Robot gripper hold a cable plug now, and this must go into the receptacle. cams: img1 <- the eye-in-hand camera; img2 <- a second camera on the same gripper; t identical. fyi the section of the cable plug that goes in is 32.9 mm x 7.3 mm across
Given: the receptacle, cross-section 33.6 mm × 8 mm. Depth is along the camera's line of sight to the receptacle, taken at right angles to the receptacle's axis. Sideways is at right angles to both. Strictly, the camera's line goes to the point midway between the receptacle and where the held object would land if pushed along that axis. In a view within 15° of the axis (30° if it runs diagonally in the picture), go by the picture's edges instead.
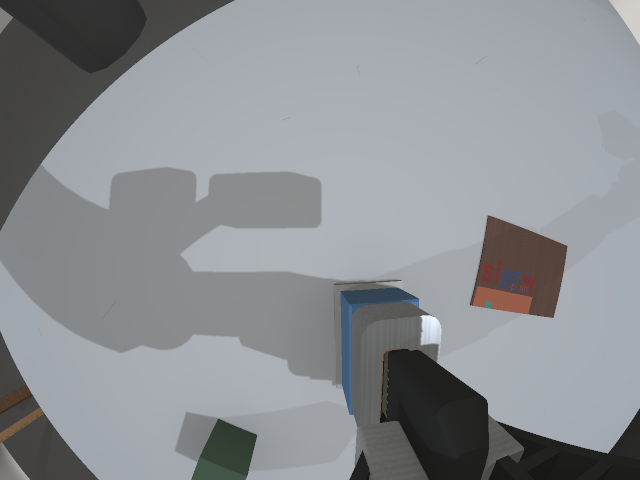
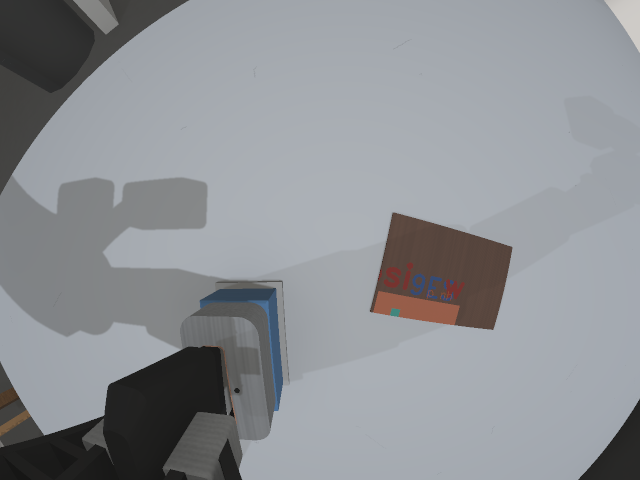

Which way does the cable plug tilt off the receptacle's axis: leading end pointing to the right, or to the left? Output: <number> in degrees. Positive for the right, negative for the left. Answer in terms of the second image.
+7
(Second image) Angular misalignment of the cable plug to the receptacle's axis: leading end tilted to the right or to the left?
Right
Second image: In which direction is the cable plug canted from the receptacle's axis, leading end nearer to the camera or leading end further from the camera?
Further
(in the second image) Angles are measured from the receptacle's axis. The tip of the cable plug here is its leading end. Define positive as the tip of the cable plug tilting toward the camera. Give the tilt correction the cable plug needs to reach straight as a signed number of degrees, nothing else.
5
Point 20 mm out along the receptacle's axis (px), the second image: (200, 420)
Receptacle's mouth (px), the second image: (218, 389)
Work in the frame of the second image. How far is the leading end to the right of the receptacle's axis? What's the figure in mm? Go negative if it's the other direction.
-1
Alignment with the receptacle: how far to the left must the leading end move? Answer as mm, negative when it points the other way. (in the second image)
-1
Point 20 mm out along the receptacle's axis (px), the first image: (411, 425)
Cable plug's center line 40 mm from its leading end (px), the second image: (152, 454)
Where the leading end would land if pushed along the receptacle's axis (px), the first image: (393, 388)
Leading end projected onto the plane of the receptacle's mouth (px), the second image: (218, 385)
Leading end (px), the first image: (397, 395)
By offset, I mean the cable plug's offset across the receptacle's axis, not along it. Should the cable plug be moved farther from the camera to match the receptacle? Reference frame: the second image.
Yes
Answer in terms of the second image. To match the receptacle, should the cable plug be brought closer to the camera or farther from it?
Farther
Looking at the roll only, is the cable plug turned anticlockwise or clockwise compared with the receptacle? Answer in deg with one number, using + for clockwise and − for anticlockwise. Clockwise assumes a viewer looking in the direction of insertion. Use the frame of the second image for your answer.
+1
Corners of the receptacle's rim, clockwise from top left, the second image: (201, 346), (222, 347), (236, 425), (216, 424)
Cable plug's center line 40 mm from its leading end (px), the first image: (443, 466)
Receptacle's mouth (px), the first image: (392, 392)
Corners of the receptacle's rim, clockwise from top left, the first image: (383, 351), (406, 348), (400, 426), (379, 429)
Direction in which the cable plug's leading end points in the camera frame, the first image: [0.01, 0.13, 0.99]
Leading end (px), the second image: (214, 391)
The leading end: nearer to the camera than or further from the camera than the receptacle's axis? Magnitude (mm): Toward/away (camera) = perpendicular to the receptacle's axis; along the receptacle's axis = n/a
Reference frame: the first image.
Nearer, 1 mm
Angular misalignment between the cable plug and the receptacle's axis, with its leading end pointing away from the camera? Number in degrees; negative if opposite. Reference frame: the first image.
+8
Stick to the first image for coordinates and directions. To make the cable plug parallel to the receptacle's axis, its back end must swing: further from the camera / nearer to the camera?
Further
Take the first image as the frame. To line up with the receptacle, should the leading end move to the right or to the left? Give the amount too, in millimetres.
Left, 1 mm
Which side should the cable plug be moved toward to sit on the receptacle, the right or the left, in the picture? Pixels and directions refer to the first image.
left
